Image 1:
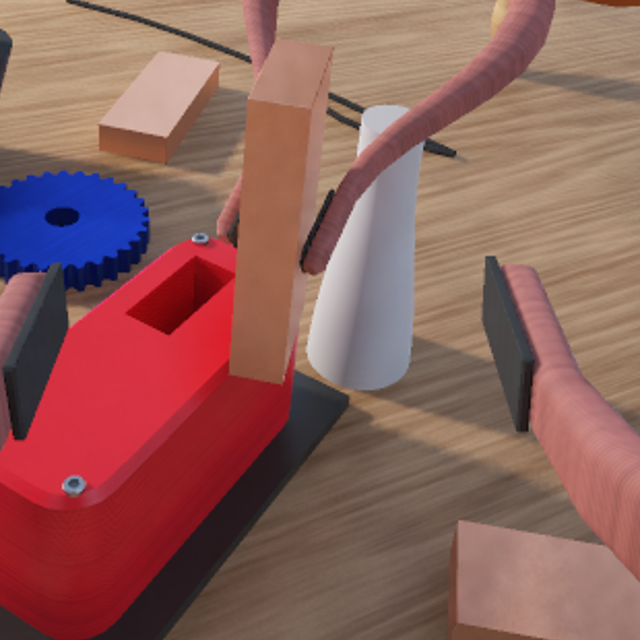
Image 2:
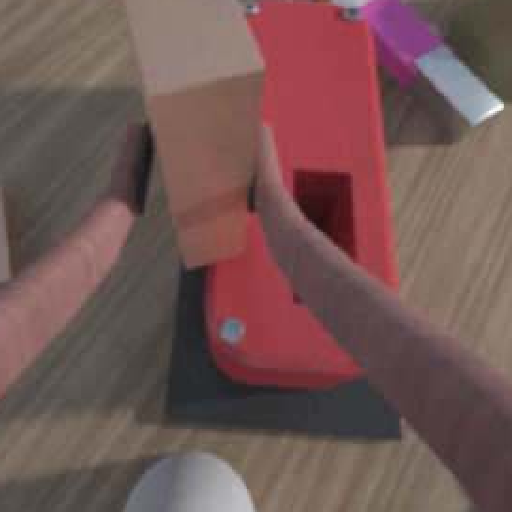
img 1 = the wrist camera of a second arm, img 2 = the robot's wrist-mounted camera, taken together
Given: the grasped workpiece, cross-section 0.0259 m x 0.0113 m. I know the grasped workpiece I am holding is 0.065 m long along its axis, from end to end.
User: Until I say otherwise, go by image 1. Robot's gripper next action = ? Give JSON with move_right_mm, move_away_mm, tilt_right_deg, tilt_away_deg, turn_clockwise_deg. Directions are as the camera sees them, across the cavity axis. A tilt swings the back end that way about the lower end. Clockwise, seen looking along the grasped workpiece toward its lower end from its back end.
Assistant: {"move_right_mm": -19.6, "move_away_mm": 17.6, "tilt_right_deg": 0, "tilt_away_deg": 0, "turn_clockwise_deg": 21}
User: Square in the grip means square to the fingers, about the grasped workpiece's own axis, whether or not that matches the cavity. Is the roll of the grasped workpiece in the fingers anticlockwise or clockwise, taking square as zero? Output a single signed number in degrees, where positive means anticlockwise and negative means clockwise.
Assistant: 16
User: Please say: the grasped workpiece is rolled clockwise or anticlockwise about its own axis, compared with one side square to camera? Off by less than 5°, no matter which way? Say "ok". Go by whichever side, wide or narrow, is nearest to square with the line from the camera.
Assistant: Clockwise
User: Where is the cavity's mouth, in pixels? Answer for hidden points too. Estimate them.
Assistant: [182, 293]
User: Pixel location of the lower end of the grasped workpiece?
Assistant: [268, 339]
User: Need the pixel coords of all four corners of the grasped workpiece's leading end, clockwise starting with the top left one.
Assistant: [255, 297], [303, 306], [282, 385], [228, 375]
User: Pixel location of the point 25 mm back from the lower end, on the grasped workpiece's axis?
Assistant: [276, 246]
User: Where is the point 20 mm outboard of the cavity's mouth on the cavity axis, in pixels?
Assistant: [185, 222]
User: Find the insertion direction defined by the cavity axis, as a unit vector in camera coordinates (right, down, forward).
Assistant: [-0.09, 0.85, 0.52]
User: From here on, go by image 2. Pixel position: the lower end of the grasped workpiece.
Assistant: [196, 198]
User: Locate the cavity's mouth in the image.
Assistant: [324, 234]
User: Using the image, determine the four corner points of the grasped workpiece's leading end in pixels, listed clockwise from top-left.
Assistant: [155, 149], [206, 135], [243, 253], [185, 270]
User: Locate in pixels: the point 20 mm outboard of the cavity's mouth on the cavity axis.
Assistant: [342, 199]
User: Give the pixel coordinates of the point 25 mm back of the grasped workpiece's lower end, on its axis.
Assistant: [191, 145]
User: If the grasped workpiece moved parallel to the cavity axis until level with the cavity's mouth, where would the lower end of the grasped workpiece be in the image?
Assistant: [197, 203]
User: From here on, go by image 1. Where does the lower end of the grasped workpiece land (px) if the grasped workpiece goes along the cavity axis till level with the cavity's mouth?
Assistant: [267, 349]
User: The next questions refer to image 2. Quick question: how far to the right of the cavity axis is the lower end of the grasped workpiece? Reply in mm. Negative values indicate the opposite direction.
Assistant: -26.3
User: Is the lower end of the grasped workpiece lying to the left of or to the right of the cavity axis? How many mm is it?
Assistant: 26.3 mm left
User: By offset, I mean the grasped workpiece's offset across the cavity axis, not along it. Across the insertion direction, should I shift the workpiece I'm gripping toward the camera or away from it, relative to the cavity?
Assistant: I should shift it toward the camera.
